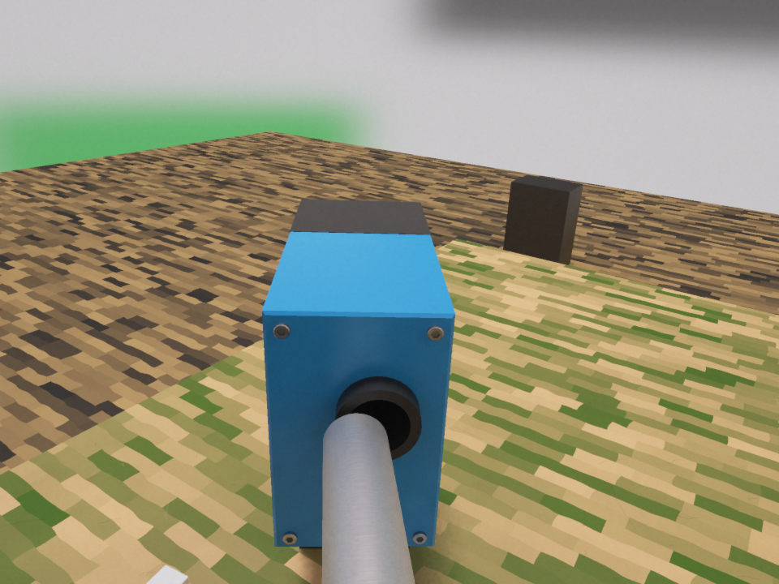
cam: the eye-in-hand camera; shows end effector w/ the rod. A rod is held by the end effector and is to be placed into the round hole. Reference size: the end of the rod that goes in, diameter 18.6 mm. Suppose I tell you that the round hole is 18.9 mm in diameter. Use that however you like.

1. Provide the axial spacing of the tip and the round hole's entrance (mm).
3.2

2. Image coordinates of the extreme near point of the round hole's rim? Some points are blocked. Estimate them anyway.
[378, 399]

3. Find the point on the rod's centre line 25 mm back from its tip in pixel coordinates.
[360, 496]

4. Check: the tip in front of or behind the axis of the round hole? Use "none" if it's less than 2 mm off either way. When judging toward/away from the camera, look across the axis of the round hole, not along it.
behind

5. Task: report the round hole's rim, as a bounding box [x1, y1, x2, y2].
[345, 400, 410, 453]

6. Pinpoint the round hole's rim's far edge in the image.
[378, 453]

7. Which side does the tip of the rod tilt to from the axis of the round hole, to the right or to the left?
left

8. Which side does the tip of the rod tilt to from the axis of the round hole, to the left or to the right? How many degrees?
4° left

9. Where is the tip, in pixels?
[355, 442]

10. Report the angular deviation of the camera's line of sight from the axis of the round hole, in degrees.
36

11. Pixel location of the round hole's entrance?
[378, 427]

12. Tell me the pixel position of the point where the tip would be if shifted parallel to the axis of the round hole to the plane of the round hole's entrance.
[355, 435]

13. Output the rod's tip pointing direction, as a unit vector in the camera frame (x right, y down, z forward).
[-0.10, -0.29, 0.95]

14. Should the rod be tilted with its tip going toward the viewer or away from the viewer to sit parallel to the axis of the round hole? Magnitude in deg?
7° toward

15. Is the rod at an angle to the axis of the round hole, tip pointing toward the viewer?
no

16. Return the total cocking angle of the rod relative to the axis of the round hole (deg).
7
